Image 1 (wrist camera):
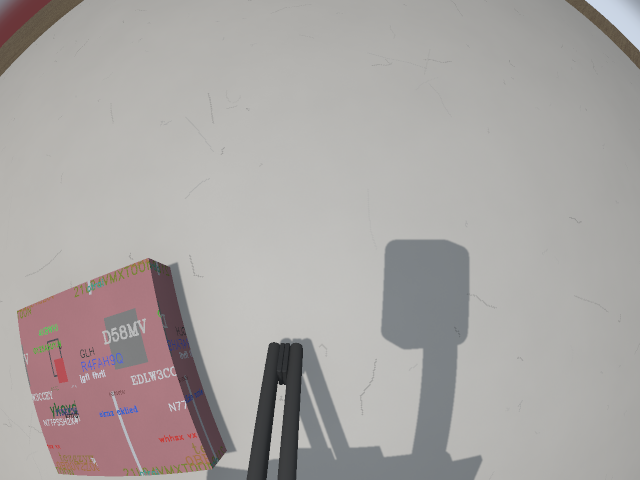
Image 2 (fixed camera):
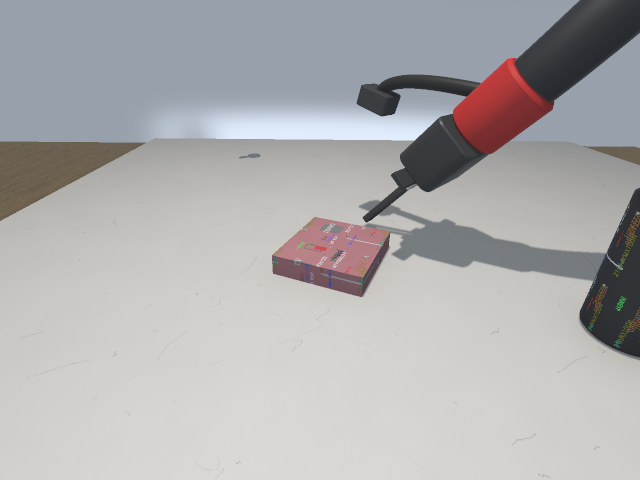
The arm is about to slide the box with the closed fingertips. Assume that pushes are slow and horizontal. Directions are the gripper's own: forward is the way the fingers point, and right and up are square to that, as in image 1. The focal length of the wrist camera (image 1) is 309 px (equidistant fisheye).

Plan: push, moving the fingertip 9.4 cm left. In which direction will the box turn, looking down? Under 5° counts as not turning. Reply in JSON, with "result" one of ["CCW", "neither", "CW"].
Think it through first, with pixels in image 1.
The push goes from [285, 349] to [104, 331].
In image 1, it goes mostly left.
The center of mass is at [101, 381].
The push's line passes above the center of mass.
Pushing left, above the center of mass, turns it counterclockwise.
Answer: {"result": "CCW"}

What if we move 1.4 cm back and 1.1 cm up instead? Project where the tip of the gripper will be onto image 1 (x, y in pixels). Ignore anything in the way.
[280, 355]

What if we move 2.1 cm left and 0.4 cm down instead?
[239, 353]

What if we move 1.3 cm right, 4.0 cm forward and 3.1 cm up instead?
[316, 242]

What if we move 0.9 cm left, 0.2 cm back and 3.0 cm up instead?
[256, 296]
